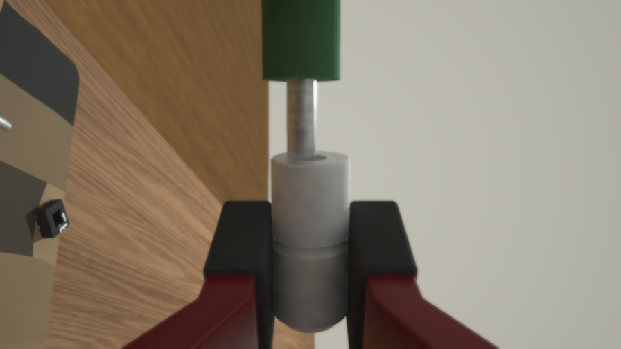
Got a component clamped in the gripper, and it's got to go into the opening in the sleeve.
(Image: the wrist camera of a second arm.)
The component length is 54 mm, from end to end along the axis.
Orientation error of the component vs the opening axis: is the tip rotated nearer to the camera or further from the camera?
nearer

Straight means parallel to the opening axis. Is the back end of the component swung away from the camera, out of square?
Yes
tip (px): (301, 156)
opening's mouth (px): (310, 157)
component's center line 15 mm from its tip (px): (301, 62)
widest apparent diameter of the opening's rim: 33 px
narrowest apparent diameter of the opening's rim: 6 px
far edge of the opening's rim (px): (310, 154)
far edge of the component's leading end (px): (301, 155)
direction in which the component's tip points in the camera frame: [0.00, 0.99, 0.12]
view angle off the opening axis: 79°

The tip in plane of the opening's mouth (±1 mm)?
yes
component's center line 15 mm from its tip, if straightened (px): (301, 61)
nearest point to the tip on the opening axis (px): (310, 154)
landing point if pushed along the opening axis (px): (301, 158)
